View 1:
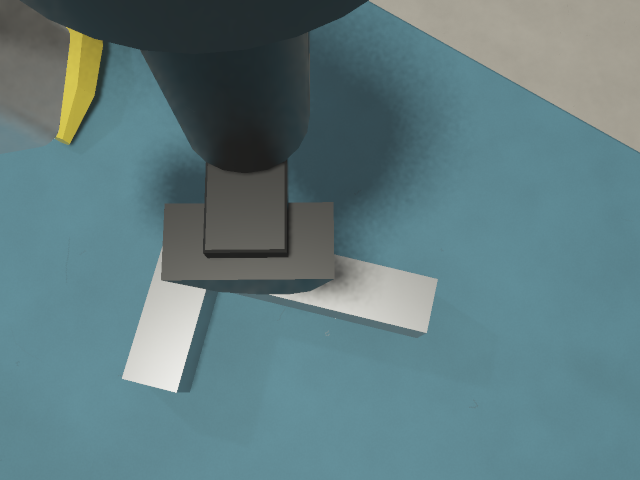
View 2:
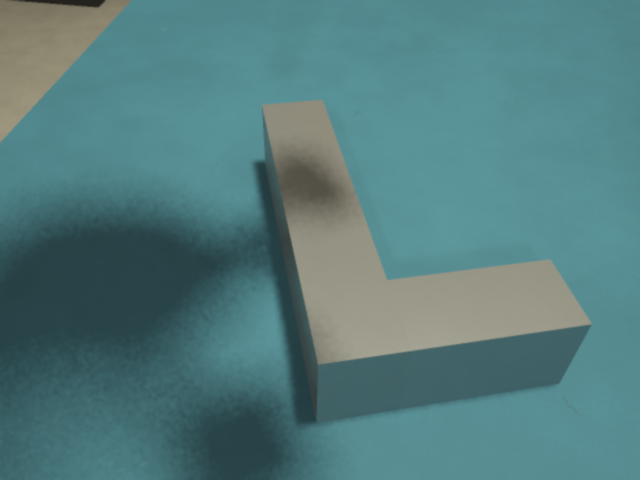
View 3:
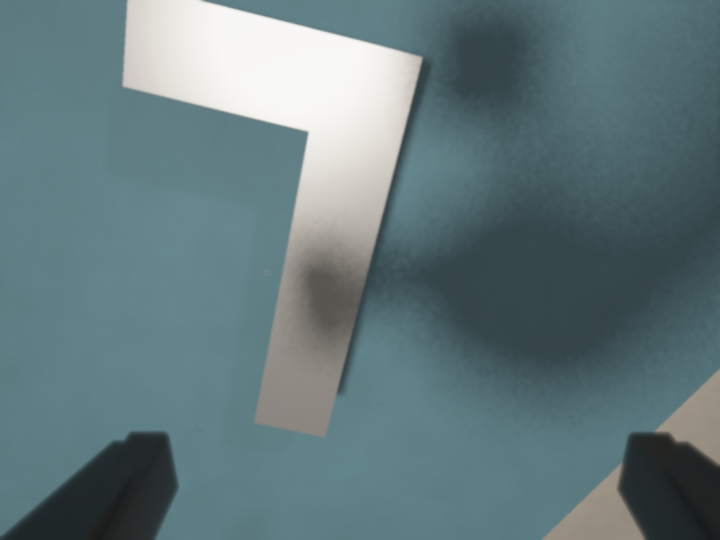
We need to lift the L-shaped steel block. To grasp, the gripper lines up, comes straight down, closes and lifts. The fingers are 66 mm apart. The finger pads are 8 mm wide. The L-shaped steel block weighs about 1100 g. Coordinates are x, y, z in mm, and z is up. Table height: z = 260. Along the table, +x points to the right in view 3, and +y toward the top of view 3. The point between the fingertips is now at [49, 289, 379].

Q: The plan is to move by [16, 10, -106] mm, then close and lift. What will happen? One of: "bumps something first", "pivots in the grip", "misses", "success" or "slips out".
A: bumps something first

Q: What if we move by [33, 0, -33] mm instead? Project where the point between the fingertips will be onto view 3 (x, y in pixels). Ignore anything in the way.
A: [552, 348]
